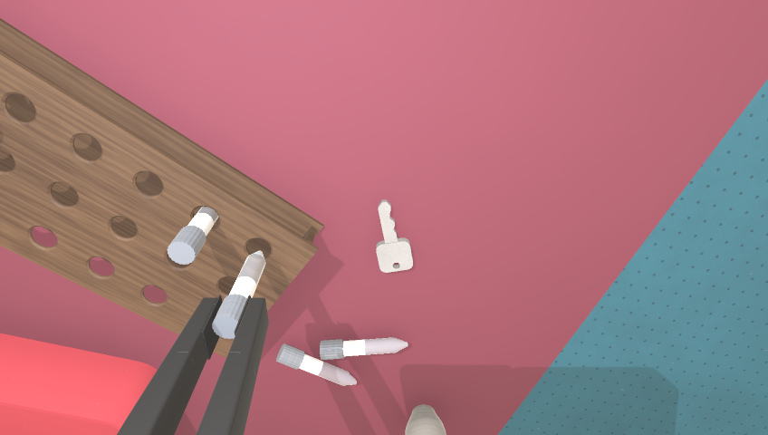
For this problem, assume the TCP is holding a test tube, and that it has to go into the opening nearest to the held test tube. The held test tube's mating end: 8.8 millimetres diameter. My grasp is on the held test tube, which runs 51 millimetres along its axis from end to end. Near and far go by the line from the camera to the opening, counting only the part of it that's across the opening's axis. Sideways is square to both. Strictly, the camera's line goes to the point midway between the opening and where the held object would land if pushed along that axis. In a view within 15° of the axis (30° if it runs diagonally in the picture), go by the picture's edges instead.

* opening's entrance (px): (258, 249)
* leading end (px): (260, 252)
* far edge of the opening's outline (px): (254, 259)
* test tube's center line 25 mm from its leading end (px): (245, 284)
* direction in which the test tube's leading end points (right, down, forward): [0.00, -0.47, 0.88]
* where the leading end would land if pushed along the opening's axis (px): (261, 249)
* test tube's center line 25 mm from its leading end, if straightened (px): (246, 284)
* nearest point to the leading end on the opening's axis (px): (257, 252)
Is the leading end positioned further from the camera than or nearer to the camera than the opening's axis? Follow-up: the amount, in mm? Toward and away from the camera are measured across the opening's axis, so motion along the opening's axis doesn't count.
0.6 mm nearer
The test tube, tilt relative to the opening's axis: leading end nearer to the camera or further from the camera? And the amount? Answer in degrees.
0°
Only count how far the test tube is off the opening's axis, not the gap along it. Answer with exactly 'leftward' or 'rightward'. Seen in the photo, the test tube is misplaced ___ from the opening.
rightward
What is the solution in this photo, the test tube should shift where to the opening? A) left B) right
A
